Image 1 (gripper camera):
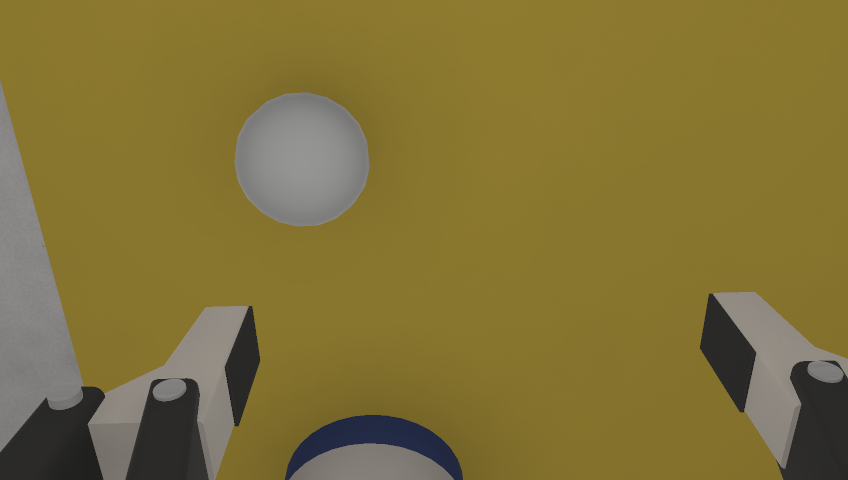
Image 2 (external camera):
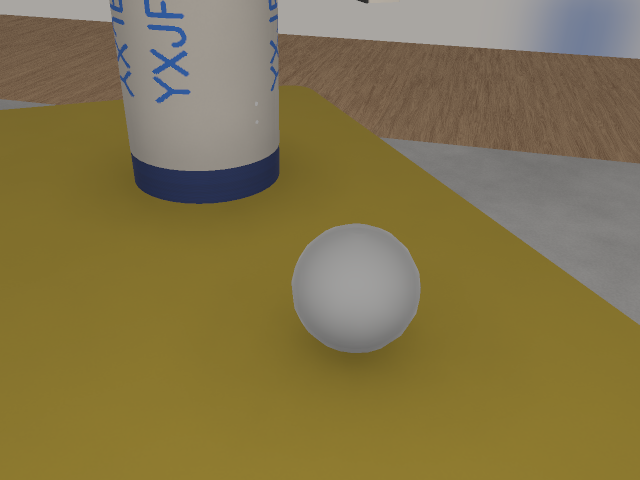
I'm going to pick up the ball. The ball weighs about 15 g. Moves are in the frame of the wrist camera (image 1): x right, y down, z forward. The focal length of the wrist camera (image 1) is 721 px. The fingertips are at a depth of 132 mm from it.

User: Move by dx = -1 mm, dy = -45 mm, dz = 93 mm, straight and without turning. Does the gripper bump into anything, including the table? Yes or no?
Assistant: Yes

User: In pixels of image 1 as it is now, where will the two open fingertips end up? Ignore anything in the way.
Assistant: (321, 151) and (584, 144)

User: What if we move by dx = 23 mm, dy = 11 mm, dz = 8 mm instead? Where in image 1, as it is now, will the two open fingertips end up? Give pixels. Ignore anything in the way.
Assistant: (382, 386) and (804, 374)

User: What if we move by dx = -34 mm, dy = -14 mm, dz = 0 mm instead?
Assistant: (70, 256) and (518, 244)

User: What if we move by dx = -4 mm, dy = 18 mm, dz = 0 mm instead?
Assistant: (234, 429) and (681, 417)

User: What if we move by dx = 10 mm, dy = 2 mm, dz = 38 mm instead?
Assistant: (338, 321) and (685, 311)

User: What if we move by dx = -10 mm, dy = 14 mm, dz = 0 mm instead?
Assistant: (203, 412) and (651, 400)

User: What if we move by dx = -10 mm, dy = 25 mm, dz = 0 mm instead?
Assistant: (201, 467) and (648, 454)
